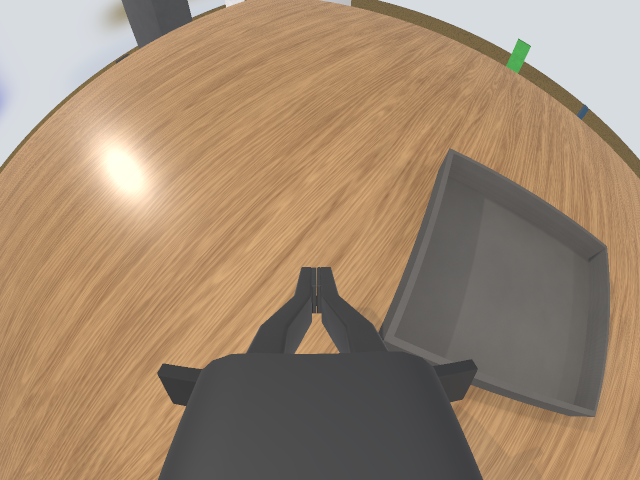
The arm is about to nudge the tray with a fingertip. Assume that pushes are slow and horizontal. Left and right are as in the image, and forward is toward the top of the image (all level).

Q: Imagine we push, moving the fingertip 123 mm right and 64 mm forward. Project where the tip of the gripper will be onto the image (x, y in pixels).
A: (477, 195)

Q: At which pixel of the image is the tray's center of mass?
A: (525, 290)

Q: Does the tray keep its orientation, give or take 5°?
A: No.
